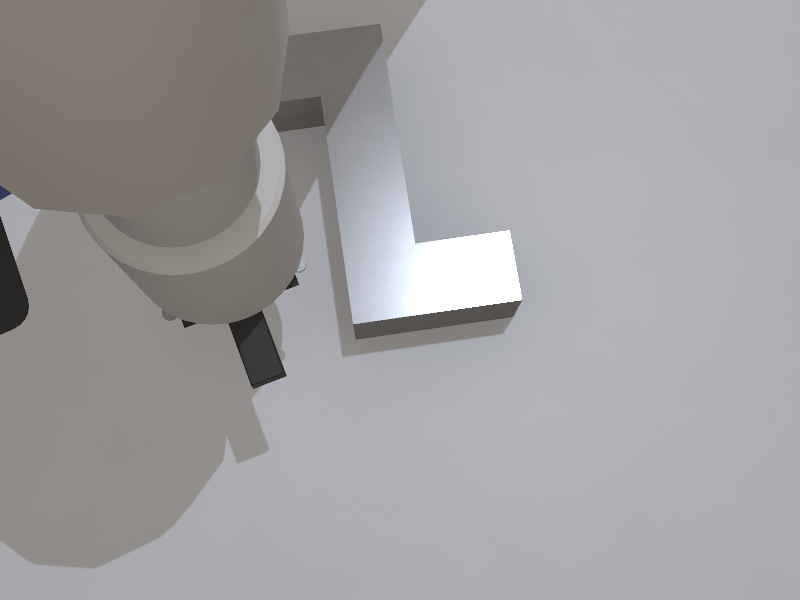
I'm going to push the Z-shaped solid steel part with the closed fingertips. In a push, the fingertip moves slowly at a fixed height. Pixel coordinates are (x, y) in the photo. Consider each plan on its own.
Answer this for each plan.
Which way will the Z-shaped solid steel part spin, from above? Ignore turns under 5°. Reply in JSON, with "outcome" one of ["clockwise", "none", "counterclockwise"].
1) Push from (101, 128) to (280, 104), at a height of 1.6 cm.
{"outcome": "clockwise"}
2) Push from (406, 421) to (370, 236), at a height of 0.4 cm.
{"outcome": "none"}
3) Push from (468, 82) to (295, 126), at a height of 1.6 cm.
{"outcome": "counterclockwise"}
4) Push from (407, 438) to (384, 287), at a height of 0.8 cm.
{"outcome": "none"}
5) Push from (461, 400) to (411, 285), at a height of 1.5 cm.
{"outcome": "none"}
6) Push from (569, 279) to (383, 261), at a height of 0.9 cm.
{"outcome": "clockwise"}
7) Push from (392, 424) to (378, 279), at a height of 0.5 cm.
{"outcome": "none"}
